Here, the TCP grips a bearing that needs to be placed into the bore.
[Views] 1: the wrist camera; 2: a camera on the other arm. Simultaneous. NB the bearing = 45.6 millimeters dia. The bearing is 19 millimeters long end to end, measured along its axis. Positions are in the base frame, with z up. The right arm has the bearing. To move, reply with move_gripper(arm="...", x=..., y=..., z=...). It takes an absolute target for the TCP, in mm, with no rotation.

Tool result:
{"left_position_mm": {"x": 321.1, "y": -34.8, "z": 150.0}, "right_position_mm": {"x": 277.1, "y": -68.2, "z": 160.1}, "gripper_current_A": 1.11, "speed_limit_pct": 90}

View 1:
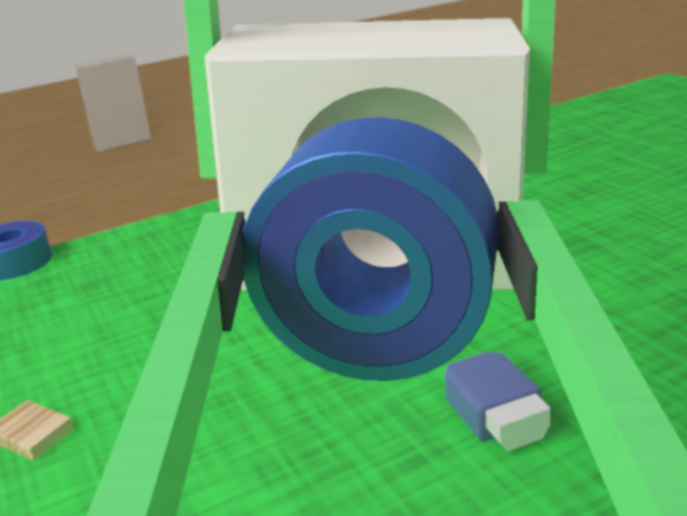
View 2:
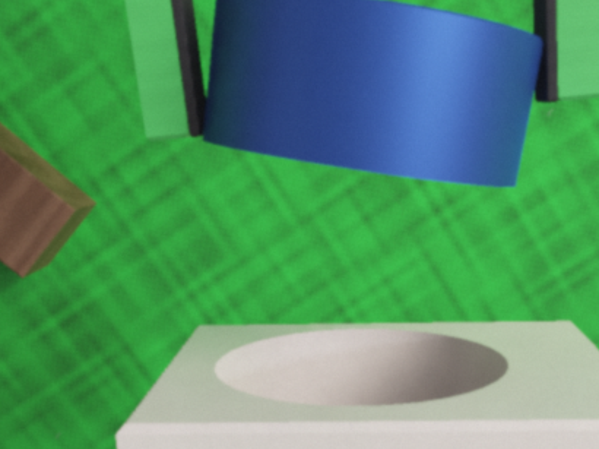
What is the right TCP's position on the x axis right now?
277.1

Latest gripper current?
1.11 A
